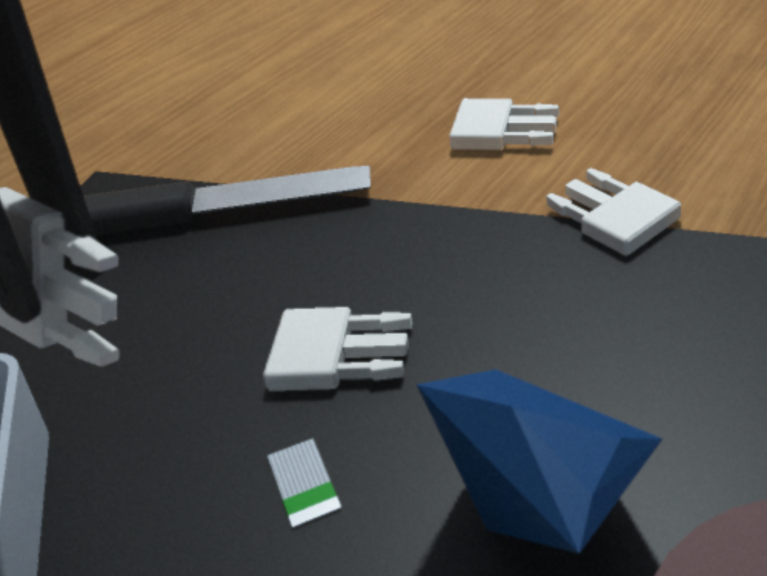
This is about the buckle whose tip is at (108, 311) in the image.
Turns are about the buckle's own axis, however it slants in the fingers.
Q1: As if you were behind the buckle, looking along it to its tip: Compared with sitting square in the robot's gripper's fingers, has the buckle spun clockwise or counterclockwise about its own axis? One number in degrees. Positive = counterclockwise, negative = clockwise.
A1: 18
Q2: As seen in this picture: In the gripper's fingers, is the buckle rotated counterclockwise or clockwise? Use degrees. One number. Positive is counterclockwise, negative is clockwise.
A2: -18
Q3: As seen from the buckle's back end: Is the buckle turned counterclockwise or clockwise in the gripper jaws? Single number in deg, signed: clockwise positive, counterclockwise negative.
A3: -18
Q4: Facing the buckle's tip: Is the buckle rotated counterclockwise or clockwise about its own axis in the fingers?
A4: clockwise
